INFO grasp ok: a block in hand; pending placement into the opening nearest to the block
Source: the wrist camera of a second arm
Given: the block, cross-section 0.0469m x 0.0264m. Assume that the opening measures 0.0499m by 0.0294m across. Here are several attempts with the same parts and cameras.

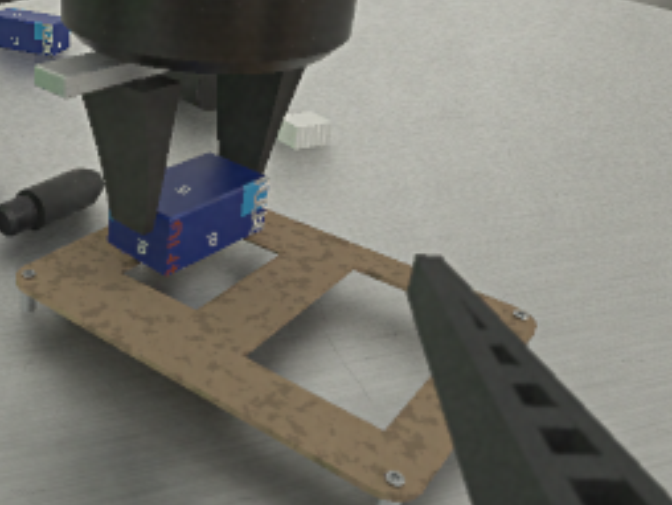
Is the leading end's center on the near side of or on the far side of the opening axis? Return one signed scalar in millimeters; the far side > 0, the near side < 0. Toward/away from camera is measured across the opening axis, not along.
3.6
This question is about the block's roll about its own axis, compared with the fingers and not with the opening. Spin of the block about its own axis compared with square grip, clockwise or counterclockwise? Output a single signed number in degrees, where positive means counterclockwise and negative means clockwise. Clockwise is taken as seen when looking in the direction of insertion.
0
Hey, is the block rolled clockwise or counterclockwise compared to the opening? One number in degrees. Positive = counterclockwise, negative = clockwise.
-7
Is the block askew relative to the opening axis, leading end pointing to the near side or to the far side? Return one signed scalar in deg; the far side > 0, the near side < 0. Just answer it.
1
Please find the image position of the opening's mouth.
(203, 259)

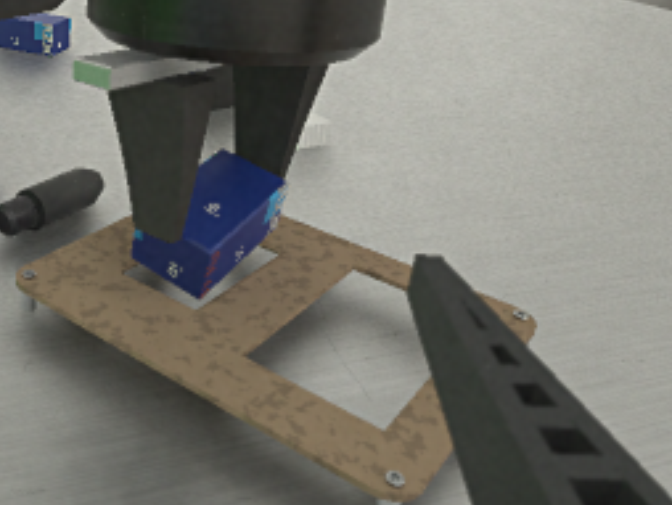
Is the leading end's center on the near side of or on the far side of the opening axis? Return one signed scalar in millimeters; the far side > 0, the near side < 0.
0.2
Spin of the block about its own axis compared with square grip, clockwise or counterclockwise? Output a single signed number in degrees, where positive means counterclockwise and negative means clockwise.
7
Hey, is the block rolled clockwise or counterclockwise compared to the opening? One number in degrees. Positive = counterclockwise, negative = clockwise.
3
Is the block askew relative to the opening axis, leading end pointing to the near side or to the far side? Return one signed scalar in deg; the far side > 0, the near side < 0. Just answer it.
13
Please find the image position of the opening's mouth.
(203, 259)

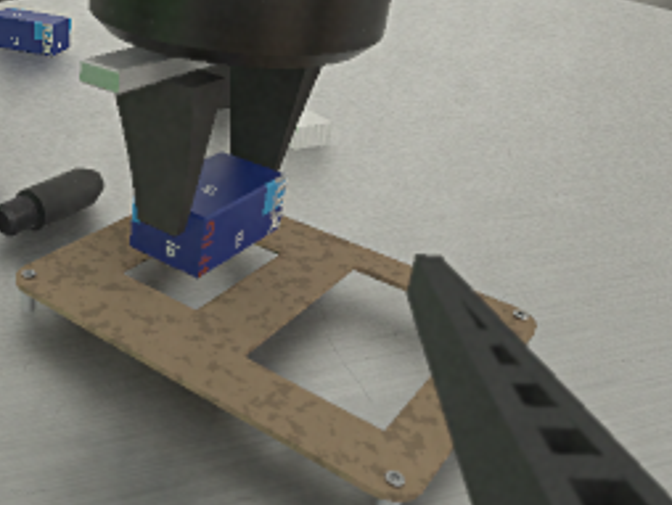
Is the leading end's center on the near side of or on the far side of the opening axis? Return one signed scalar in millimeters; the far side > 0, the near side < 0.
0.0
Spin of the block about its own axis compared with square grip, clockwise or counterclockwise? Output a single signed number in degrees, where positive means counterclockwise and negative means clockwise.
0
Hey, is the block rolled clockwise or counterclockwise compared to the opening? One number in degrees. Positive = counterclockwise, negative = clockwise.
0
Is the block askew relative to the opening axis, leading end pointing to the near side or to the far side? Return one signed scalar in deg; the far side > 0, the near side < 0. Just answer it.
0
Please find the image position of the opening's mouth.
(203, 259)

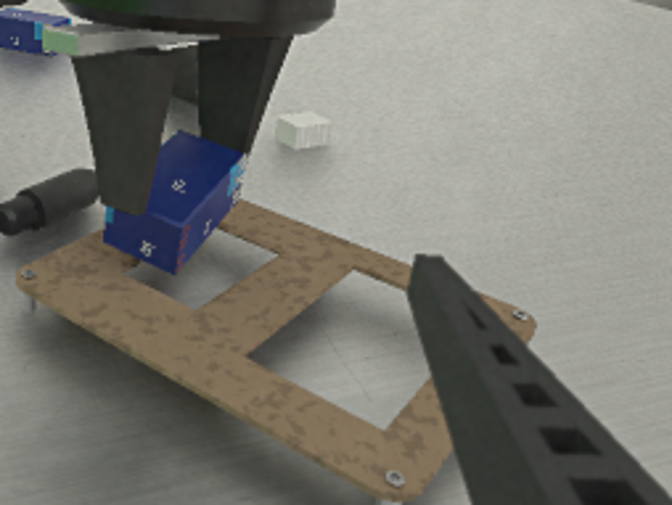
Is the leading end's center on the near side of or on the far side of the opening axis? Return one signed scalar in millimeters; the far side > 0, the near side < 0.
8.0
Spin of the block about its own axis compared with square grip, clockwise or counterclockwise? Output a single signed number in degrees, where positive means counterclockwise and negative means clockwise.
11
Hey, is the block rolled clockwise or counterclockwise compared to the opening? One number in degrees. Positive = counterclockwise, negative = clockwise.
10
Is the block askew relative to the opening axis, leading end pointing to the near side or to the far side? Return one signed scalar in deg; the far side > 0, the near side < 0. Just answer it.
12
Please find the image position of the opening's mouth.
(203, 259)

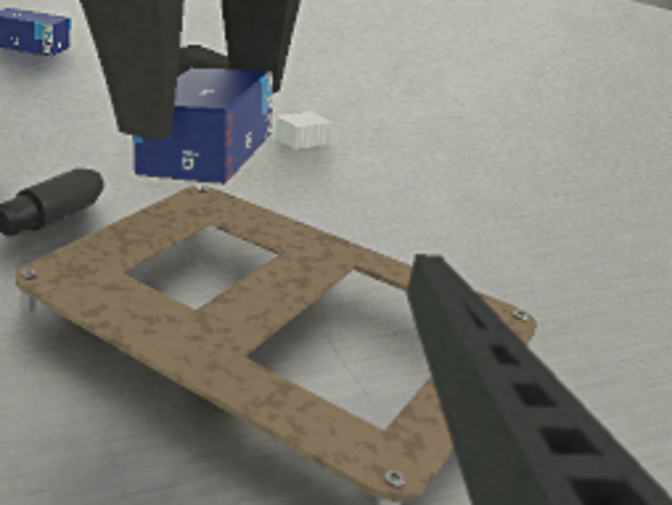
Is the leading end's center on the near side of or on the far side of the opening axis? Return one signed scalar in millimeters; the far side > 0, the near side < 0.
-12.2
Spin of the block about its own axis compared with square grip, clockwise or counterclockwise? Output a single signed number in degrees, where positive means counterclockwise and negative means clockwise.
16
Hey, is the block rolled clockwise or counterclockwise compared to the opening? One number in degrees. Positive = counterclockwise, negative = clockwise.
16
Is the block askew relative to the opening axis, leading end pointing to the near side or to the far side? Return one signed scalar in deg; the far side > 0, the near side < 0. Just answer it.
-4
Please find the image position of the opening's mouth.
(203, 259)

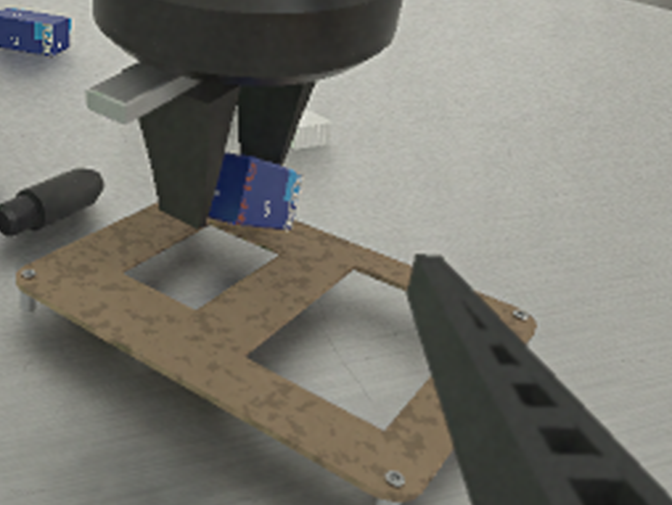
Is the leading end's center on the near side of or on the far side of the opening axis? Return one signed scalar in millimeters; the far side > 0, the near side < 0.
5.4
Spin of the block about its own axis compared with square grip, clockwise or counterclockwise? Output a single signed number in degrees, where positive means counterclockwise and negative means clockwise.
9
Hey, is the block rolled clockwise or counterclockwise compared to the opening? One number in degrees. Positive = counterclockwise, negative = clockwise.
5
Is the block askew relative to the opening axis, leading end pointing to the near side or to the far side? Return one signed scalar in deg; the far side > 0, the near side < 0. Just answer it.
-24
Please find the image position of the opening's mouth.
(203, 259)
